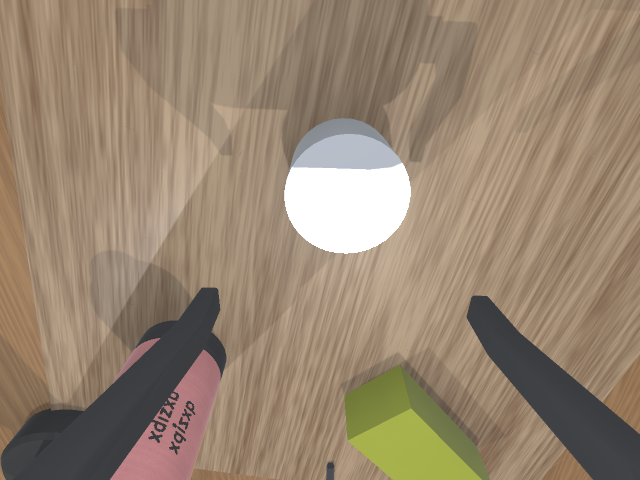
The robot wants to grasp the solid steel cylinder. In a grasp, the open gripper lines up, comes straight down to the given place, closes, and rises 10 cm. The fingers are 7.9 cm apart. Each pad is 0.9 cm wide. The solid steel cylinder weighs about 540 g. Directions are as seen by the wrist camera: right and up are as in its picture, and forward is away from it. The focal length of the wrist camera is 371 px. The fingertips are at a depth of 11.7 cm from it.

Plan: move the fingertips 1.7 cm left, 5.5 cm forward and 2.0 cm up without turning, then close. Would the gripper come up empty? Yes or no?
Yes
